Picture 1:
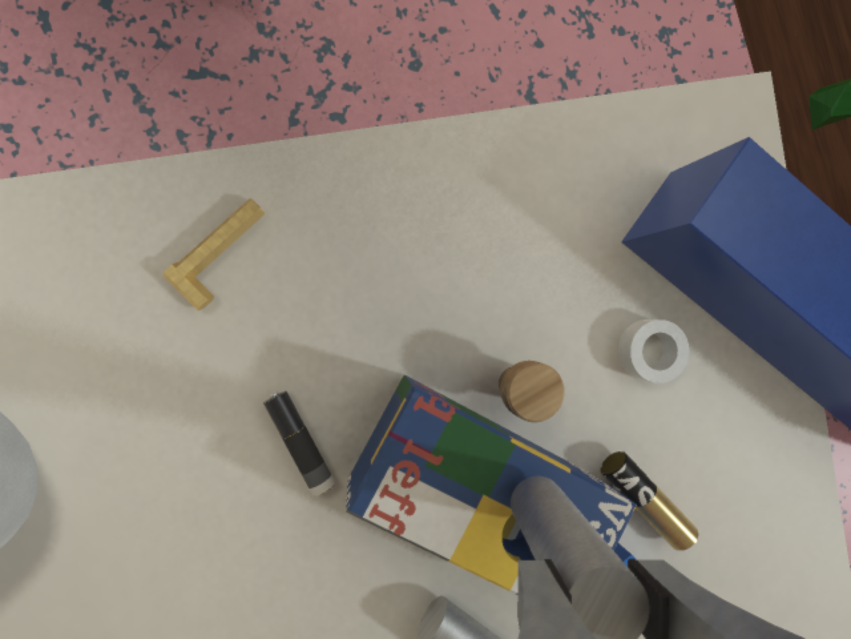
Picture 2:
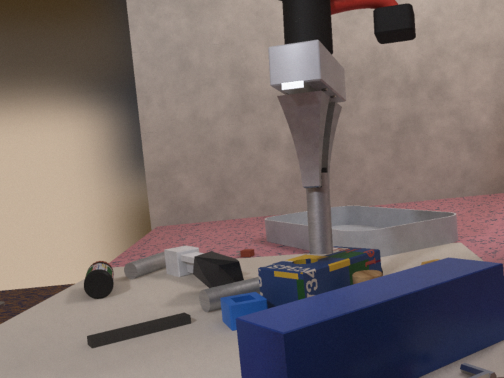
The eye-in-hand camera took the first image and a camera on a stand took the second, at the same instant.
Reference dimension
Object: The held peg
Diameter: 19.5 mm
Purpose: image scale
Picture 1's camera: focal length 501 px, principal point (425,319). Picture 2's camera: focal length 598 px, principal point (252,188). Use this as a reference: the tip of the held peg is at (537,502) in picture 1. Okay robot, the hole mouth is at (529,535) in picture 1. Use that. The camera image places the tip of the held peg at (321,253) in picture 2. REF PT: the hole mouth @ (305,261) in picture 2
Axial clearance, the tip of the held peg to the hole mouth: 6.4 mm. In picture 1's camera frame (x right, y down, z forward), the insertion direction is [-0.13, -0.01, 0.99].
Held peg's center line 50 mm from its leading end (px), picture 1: (583,573)
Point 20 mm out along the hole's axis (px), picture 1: (550,561)
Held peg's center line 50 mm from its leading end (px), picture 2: (318,193)
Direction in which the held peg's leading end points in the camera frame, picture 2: [0.05, 1.00, -0.04]
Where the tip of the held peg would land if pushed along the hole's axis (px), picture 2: (322,260)
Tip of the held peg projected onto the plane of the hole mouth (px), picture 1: (531,496)
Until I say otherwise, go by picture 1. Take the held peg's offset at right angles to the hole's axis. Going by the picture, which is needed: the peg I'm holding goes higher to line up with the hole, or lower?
lower
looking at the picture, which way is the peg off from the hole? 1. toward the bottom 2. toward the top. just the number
2
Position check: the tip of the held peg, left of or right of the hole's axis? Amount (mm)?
Right, 0.6 mm
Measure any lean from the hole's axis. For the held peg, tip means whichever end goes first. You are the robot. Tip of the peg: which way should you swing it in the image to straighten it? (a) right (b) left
b
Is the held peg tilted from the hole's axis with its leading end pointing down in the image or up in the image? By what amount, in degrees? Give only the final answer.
Down, 1 degree
